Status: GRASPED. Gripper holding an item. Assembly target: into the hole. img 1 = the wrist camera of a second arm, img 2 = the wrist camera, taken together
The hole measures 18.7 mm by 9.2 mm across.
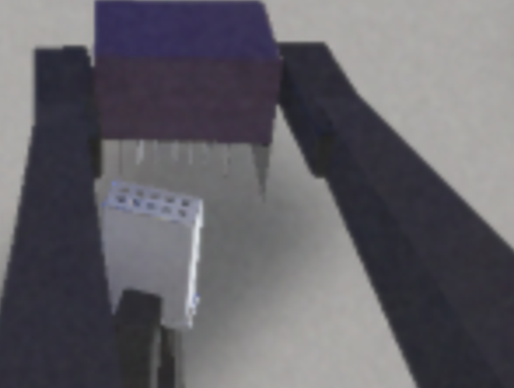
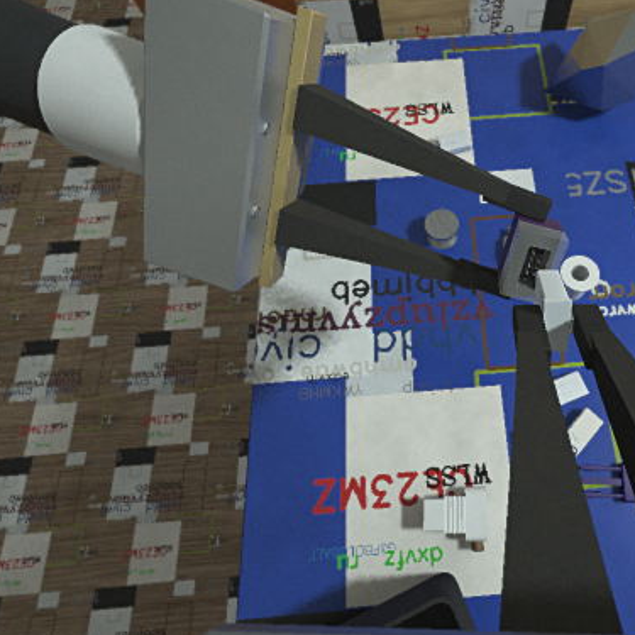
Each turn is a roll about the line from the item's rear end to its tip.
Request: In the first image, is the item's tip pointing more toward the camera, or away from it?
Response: Toward
